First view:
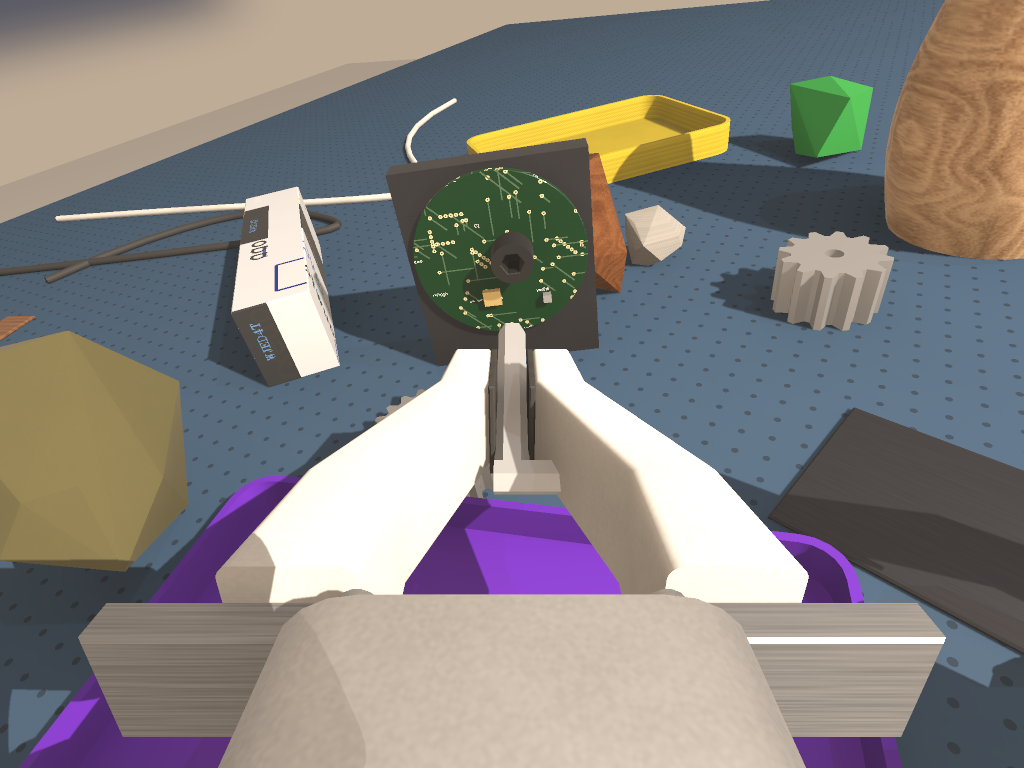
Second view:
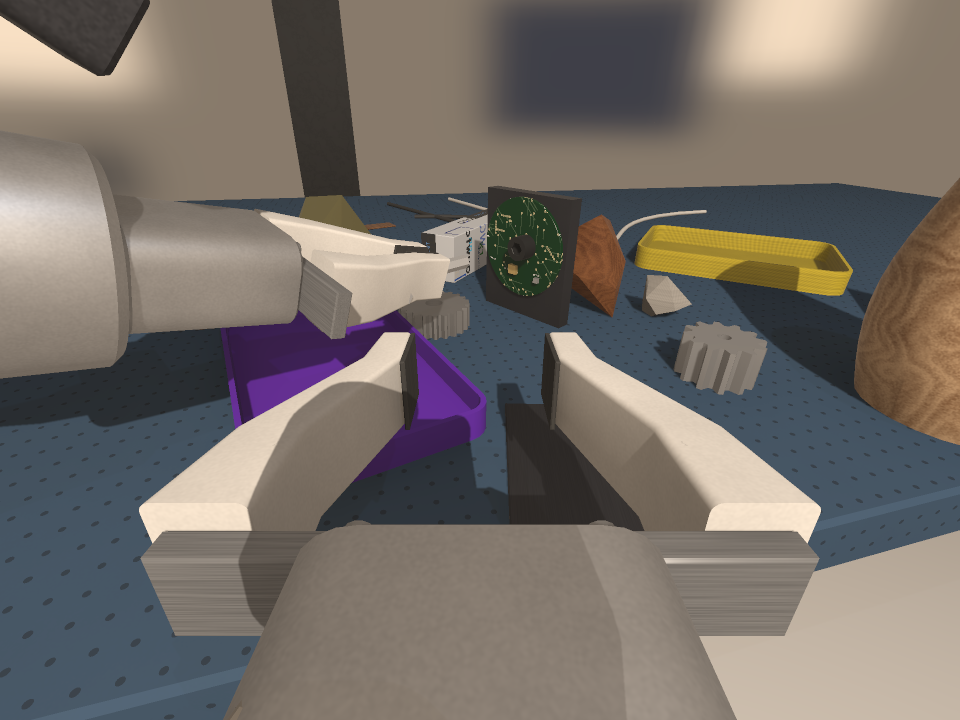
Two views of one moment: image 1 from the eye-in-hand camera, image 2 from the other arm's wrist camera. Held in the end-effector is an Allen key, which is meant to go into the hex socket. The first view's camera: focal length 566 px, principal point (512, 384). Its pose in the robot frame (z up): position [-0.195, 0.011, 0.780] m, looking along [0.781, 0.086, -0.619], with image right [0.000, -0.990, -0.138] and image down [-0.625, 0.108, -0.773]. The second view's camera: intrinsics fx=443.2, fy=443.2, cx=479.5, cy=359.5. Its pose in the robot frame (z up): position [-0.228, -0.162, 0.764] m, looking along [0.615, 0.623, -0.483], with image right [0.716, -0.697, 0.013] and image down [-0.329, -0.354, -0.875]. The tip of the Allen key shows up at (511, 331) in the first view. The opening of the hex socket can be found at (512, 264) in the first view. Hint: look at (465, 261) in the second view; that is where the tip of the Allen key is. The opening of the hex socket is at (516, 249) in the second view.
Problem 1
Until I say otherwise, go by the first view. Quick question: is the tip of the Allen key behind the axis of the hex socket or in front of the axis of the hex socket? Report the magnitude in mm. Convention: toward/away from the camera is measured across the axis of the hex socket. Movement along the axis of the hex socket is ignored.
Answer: 0.7 mm in front

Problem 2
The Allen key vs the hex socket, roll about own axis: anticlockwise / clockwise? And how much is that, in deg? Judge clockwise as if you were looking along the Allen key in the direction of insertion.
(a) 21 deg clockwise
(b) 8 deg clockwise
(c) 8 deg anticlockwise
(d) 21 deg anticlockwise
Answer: b

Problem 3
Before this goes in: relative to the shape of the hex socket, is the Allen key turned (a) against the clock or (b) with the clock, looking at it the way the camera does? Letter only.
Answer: b

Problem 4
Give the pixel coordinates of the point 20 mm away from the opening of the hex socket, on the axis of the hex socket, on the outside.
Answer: (512, 292)

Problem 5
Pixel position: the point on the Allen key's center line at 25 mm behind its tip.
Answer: (511, 385)

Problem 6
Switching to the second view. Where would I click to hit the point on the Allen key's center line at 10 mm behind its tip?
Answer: (452, 264)

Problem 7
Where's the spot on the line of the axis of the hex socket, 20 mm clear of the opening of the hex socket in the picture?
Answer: (494, 254)

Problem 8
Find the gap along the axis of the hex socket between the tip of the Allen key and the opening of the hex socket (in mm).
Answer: 43.9

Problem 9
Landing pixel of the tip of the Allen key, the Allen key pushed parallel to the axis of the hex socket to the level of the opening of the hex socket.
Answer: (516, 248)

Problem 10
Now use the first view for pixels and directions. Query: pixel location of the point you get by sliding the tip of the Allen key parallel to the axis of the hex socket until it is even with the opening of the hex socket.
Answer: (511, 262)
